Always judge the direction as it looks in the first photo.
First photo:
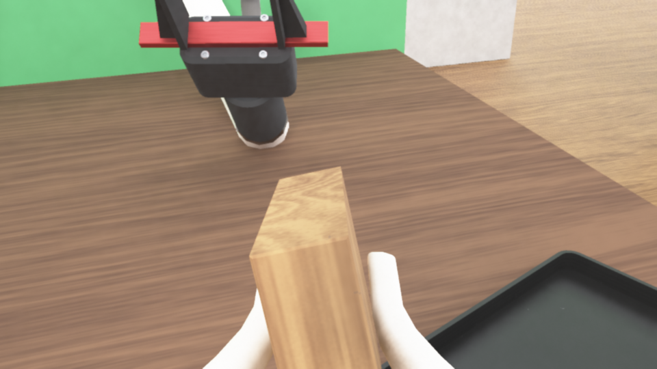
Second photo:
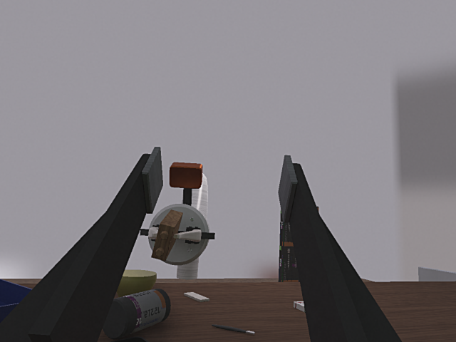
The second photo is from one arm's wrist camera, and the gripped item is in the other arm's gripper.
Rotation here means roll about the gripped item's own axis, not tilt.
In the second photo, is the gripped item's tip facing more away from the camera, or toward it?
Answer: Toward
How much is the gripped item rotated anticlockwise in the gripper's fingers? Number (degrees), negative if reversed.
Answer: 12
